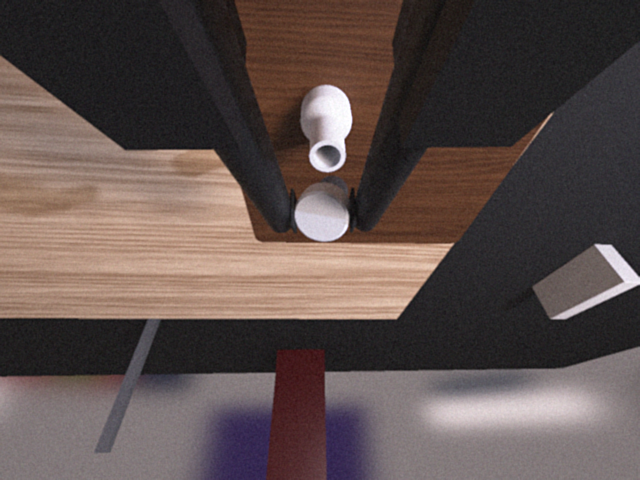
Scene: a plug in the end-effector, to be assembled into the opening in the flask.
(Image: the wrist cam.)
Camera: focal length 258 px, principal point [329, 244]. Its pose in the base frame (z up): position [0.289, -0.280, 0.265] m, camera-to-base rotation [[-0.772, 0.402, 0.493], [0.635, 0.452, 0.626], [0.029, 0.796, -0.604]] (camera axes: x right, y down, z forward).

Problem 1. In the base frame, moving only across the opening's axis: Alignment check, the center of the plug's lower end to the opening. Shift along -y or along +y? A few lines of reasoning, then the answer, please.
Move right ≈ -2.3 mm, along [-0.80, 0.61, 0.00]
Move to the far side ≈ 10.9 mm, along [0.61, 0.80, 0.00]
y: -2.3 × 0.61 + 10.9 × 0.8 = 7.3 mm
=> +y

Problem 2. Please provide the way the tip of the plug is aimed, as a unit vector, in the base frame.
[0.05, 0.38, -0.92]

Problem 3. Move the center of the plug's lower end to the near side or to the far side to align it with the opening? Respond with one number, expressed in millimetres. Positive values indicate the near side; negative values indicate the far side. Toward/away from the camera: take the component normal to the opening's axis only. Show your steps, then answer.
Tip at [332, 190], opening at [327, 157]
Gap along the axis ≈ 48.9 mm
Pushed straight in, it lands at [330, 142]
Its miss has a component of 14.0 px to the near side
Scale that way ≈ 1.28 px/mm
Offset = 14.0 / 1.28 = 10.9 mm
=> -10.9

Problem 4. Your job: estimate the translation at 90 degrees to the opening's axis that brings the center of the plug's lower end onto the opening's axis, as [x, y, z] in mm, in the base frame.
[8.4, 7.3, 0.0]

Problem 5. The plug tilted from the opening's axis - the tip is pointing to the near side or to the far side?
far side

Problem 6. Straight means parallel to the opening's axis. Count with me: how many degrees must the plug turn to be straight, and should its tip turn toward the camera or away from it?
20 degrees, toward the camera.

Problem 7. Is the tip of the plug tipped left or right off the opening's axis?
right

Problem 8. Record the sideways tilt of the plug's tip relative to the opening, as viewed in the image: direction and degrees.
Right, 11°
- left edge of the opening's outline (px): [314, 157]
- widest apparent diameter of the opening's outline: 27 px
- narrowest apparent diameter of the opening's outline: 23 px
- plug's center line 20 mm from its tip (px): [326, 205]
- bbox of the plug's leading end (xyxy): [317, 175, 348, 204]
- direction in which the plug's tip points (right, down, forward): [0.18, -0.55, 0.82]
